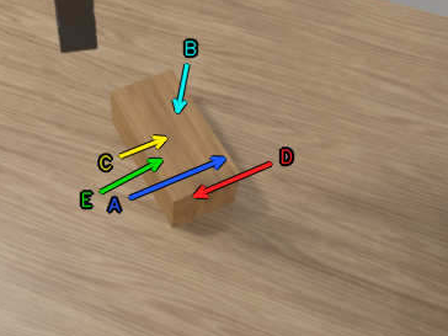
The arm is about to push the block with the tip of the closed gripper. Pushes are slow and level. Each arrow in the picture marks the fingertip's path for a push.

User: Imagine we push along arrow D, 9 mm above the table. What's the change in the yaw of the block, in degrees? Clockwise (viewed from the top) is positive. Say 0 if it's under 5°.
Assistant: 29
